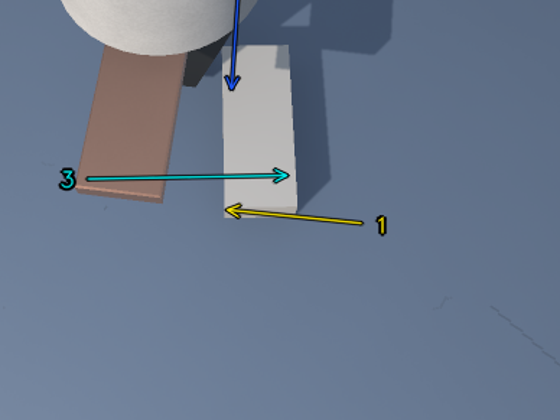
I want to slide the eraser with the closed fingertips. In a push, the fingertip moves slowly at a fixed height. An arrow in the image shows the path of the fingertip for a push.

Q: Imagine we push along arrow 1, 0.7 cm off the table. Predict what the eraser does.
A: It slides, and turns clockwise by about 40° (seen from above).

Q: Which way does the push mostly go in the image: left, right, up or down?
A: left
